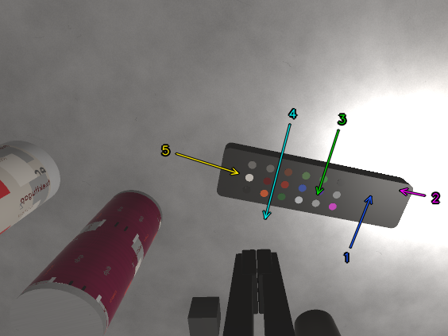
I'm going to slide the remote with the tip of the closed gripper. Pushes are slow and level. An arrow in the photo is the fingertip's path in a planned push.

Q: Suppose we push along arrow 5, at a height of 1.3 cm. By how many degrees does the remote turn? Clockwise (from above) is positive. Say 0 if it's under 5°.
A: 0
